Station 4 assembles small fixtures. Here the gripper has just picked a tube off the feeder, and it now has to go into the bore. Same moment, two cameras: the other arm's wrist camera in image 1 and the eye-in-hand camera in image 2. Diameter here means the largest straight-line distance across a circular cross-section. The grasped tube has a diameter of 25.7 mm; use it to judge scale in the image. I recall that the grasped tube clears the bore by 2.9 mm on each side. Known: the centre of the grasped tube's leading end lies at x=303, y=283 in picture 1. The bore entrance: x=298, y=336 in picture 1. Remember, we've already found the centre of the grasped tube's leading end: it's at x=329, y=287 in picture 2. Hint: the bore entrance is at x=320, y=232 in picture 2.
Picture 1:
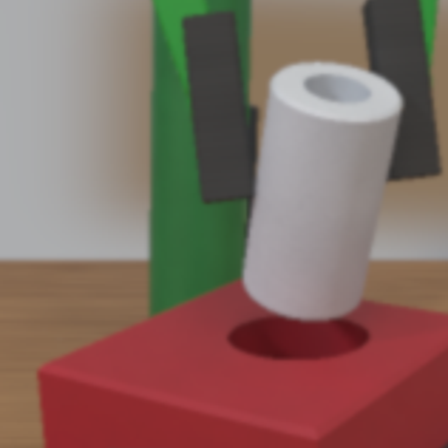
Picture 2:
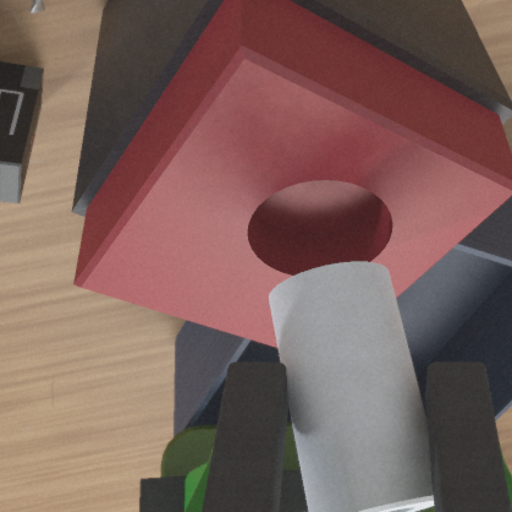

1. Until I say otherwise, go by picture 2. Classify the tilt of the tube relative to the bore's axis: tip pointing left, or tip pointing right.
left
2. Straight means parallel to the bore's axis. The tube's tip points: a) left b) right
a
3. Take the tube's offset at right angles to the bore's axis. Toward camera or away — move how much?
2.9 mm toward the camera.
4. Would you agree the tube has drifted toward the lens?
No
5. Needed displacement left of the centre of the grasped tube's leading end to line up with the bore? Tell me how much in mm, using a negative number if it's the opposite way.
0.8
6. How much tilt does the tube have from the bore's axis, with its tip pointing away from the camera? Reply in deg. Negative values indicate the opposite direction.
-18
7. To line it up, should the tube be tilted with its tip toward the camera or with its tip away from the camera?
Tilt it 18° with its tip away from the camera.
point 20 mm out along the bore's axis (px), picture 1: x=297, y=247
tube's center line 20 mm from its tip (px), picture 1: x=317, y=203
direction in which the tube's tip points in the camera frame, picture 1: [-0.15, 0.83, 0.53]
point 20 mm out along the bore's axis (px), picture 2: x=327, y=307
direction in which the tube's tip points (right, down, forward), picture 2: [-0.22, -0.89, 0.40]
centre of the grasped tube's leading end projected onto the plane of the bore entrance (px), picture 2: x=325, y=240
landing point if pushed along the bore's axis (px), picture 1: x=303, y=340
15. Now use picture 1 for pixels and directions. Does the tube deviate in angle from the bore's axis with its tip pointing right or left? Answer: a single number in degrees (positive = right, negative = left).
-9
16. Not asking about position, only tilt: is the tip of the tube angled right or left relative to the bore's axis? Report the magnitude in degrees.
left, 9 degrees
